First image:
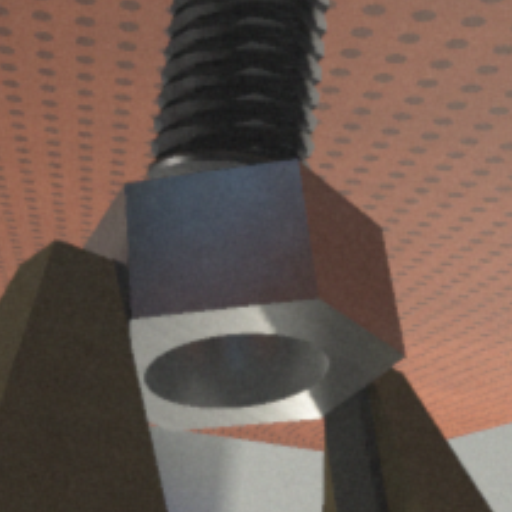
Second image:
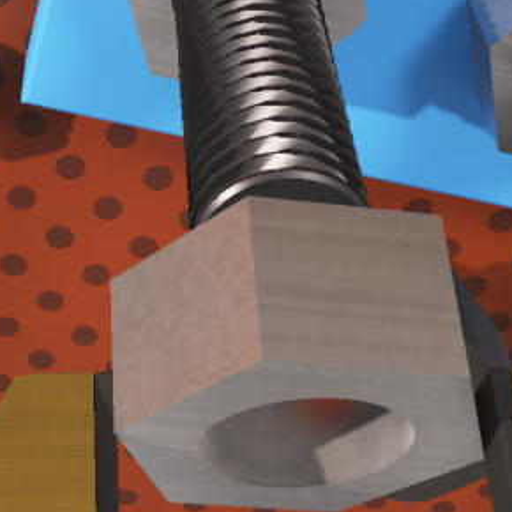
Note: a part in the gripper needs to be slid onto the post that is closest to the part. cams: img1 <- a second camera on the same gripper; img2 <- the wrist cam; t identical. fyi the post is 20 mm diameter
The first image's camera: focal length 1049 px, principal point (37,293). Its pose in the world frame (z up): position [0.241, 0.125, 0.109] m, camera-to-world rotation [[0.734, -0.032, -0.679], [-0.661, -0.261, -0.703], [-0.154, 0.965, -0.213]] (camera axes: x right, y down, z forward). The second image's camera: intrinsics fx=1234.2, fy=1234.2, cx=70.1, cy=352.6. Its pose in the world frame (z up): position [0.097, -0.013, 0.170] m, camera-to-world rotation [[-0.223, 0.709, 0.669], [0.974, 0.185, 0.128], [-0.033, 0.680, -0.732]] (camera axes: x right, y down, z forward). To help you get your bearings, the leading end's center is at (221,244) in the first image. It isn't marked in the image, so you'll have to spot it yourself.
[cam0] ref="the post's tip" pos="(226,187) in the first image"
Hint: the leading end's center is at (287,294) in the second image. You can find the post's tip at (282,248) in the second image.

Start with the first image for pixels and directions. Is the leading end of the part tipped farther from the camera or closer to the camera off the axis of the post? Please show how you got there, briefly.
If it were straight, the part would be seen about 74° from end-on
It's seen about 59° from end-on
Its rear end leans 74 - 59 = 15° closer to the camera, so its leading end points farther from the camera
Answer: Farther
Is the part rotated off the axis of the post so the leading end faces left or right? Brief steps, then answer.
Leading end at (221,244)
10 mm back along its center line: (229,318)
If it were straight, that would be at (211,325)
The difference has a component of 16.4 px right
At about 8.68 px/mm, that's 16.4 / 8.68 = 1.9 mm
Its rear end leans asin(1.9 / 10) = 11° that way, so its leading end points left
Answer: Left
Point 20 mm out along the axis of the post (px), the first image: (206,348)
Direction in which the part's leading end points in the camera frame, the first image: [0.00, -0.88, 0.48]
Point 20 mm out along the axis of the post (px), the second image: (302,379)
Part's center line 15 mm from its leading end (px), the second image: (301,427)
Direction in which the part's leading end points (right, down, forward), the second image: [0.00, -0.88, 0.48]
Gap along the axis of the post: 7.2 mm
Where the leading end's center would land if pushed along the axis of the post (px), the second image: (281,250)
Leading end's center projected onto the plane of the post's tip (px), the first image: (228,187)
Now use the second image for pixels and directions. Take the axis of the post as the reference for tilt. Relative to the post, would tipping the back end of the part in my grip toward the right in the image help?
Yes
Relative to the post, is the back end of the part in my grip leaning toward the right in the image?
No
